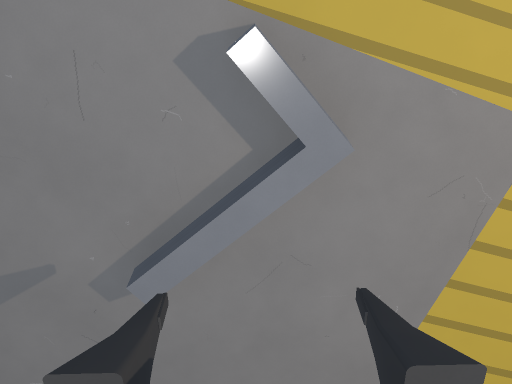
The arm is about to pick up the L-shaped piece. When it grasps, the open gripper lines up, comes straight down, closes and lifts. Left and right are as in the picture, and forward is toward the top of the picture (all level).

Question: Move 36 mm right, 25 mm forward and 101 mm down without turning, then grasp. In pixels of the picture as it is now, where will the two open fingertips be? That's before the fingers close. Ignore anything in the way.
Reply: [257, 152] and [385, 148]

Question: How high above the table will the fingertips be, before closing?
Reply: 14 mm

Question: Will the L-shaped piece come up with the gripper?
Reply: Yes

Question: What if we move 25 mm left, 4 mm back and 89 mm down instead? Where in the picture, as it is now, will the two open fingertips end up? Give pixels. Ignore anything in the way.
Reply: [152, 206] and [279, 202]
